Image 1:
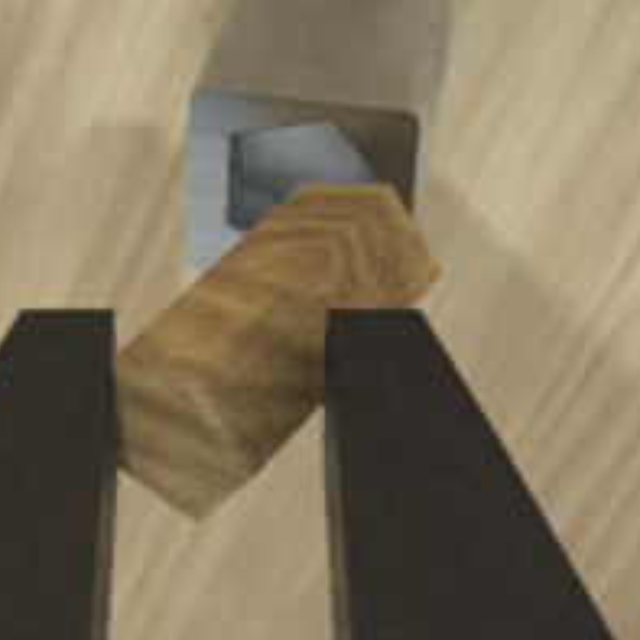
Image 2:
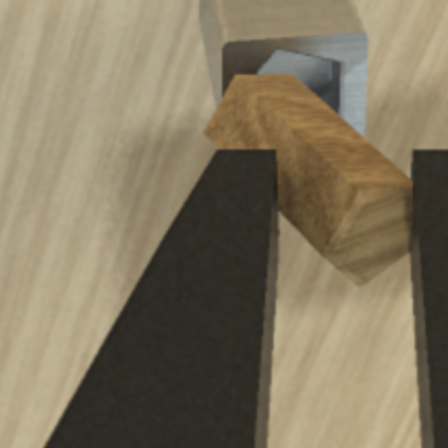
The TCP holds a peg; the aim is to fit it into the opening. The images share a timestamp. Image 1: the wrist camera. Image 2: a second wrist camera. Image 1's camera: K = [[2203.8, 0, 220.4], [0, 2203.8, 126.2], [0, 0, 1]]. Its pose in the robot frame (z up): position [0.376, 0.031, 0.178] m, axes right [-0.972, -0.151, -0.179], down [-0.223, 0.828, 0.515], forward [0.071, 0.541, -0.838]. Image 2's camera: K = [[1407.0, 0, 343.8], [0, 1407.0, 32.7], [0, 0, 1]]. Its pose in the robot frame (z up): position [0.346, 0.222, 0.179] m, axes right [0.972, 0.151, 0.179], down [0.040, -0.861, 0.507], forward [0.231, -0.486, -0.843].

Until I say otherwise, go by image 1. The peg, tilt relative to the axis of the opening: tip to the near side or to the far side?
near side
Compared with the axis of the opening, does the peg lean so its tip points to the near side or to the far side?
near side
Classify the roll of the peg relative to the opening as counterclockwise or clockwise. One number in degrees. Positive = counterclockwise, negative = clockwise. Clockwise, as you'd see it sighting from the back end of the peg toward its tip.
2
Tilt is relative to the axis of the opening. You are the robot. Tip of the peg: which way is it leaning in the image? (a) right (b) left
a
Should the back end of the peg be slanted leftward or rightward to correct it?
It should be slanted rightward.
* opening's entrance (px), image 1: x=298, y=193
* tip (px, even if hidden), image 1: x=368, y=241
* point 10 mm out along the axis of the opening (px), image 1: x=279, y=264
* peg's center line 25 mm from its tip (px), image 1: x=193, y=417
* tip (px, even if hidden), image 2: x=250, y=112
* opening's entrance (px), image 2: x=294, y=96
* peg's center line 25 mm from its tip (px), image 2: x=361, y=219
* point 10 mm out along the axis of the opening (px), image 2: x=307, y=142
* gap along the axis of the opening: 0.004 m
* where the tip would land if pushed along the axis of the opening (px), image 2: x=246, y=93
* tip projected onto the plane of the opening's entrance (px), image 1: x=374, y=212
